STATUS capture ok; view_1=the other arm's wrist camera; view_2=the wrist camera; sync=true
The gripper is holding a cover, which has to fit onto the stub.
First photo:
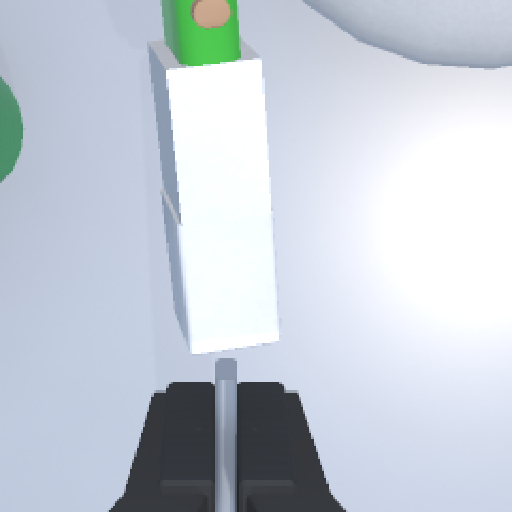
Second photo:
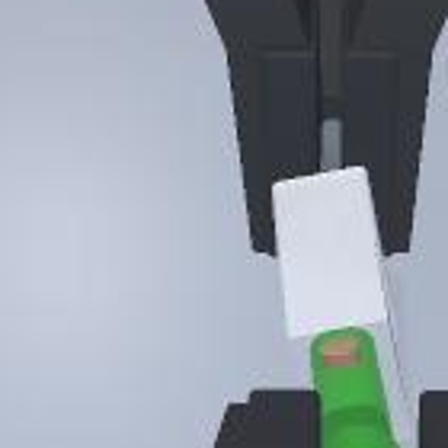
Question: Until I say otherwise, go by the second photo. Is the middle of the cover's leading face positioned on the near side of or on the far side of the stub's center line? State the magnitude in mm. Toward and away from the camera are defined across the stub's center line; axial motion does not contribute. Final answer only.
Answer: 4.1 mm to the near side
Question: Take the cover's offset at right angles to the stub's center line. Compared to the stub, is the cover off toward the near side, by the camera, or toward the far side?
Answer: Toward the near side, 4.1 mm.
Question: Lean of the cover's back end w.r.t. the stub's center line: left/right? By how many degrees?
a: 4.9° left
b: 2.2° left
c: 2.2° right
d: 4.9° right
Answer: d
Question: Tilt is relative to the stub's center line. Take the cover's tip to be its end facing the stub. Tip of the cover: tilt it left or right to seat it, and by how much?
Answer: Right by 4.9°
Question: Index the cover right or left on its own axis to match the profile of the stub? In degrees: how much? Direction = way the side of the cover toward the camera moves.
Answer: 10.4° right
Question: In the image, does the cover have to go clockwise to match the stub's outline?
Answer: Yes.
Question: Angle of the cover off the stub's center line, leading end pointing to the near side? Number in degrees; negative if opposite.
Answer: 3.3
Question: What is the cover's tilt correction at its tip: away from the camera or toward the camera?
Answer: The tip needs 3.3° away from the camera.
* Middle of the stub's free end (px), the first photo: [226, 369]
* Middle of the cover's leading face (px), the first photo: [226, 326]
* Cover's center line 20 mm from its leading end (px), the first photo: [211, 155]
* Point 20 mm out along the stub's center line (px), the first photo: [227, 214]
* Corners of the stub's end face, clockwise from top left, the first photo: [215, 358], [236, 358], [236, 380], [215, 380]
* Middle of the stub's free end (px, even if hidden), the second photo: [329, 225]
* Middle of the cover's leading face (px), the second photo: [328, 224]
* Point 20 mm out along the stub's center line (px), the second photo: [326, 311]
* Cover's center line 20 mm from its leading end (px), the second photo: [342, 325]
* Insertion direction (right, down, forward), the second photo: [0.00, -0.54, 0.84]
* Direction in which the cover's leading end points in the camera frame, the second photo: [-0.08, -0.59, 0.81]
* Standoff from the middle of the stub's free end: 8.0 mm
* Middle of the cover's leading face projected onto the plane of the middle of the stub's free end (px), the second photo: [329, 192]
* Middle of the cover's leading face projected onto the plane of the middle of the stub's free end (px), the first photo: [226, 386]
